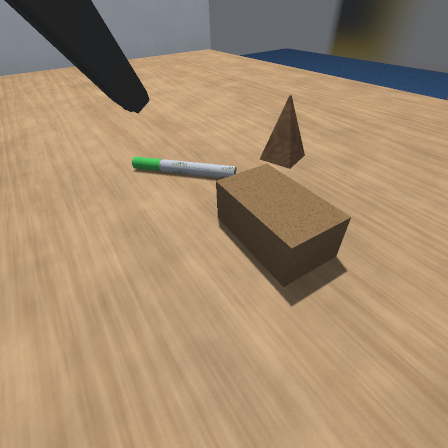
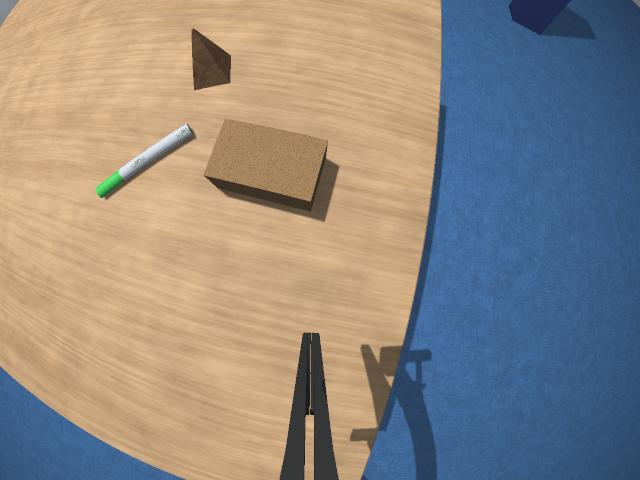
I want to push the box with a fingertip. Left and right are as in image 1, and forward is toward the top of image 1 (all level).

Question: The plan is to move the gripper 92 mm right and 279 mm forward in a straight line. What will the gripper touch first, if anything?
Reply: Nothing
